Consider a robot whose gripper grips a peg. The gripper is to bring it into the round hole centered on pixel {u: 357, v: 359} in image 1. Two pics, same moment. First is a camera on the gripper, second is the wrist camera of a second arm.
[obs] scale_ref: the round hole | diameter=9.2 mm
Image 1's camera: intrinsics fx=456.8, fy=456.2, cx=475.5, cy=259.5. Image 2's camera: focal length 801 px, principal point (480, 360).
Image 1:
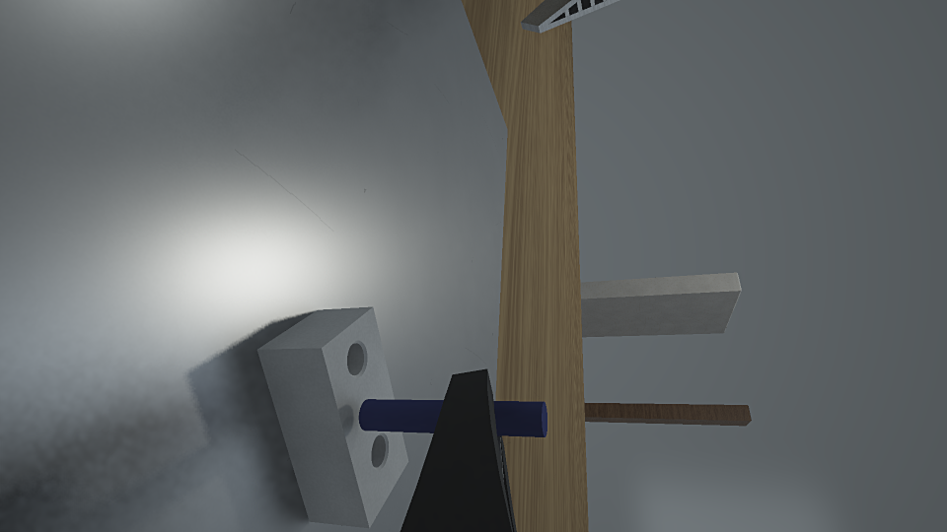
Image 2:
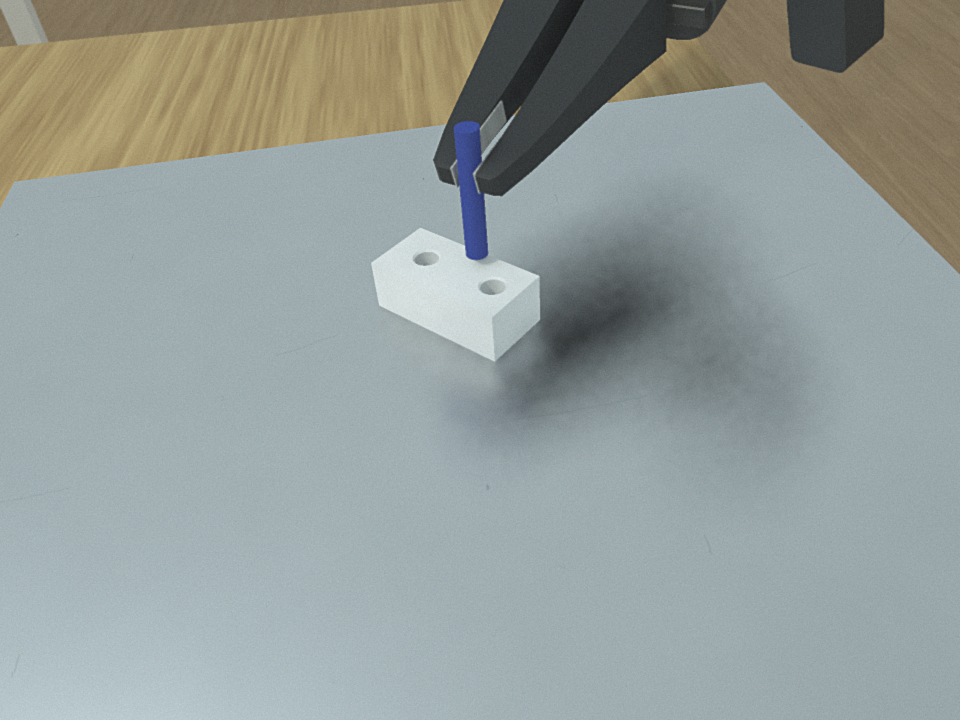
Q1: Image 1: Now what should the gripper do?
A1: Move the peg 15 mm up in the image. Then slide it straight in.
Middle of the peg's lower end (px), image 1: (366, 414)
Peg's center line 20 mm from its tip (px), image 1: (433, 416)
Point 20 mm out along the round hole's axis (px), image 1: (420, 358)
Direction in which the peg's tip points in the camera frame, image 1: [-0.95, 0.08, 0.30]
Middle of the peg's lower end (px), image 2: (477, 253)
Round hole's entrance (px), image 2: (492, 285)
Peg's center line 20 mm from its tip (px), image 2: (473, 206)
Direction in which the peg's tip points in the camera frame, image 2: [0.06, 0.73, 0.68]
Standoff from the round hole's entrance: 4 mm
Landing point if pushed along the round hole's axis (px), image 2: (477, 262)
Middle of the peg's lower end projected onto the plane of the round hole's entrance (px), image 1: (353, 414)
